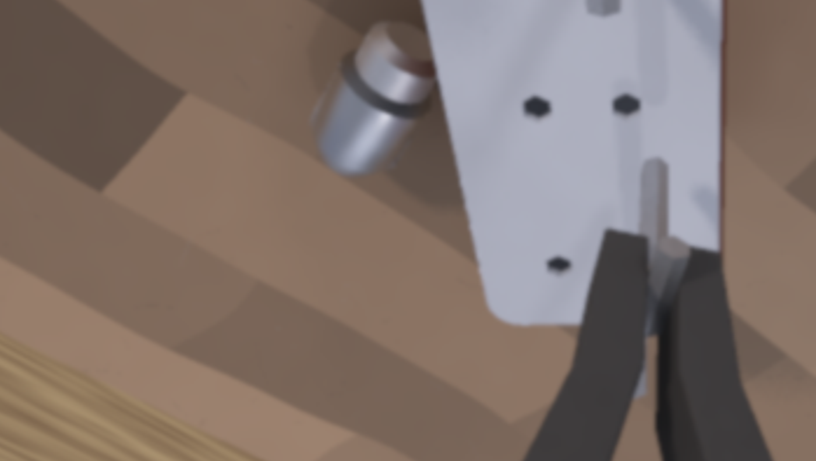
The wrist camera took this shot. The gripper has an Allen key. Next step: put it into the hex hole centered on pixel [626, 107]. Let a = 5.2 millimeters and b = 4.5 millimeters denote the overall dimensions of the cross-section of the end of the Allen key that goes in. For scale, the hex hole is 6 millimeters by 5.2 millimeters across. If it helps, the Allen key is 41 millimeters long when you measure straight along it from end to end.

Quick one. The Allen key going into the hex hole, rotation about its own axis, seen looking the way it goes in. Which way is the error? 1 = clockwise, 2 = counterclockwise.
1
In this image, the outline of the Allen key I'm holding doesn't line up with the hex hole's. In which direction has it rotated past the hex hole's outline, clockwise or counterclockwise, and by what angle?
Clockwise, 16°.
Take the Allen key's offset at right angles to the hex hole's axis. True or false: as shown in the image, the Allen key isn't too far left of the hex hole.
True
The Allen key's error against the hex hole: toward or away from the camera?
Away
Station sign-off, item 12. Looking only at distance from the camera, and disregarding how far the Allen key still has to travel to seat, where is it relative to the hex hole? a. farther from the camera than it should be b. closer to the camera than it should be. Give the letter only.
a
